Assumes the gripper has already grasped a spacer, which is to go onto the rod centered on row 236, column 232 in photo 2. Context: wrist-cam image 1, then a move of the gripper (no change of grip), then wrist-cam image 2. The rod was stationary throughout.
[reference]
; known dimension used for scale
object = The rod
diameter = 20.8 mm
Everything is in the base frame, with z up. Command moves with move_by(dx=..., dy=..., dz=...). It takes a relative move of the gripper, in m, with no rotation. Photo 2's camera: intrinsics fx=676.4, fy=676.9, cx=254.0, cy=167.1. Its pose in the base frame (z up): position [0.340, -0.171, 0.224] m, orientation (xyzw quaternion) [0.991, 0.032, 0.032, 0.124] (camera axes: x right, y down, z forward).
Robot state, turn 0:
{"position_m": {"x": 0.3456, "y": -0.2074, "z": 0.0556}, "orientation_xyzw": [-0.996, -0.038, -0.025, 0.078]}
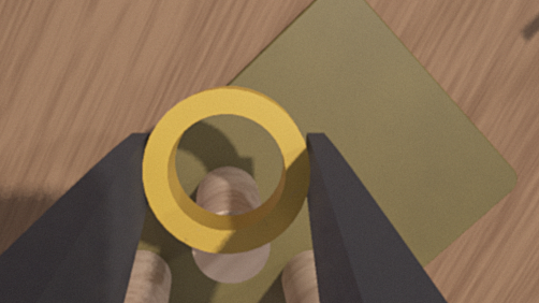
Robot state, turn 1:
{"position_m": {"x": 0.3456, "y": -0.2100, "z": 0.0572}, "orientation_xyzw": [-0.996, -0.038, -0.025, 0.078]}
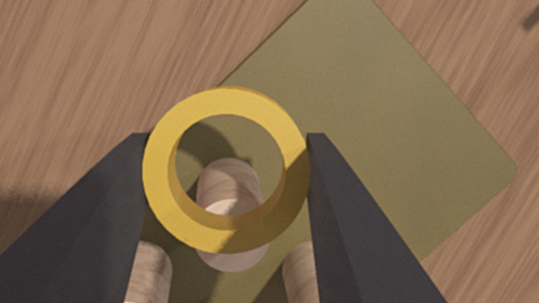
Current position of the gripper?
{"x": 0.3456, "y": -0.2100, "z": 0.0572}
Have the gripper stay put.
move_by(dx=0.0000, dy=0.0000, dz=0.0000)
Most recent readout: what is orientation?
[-0.996, -0.038, -0.025, 0.078]
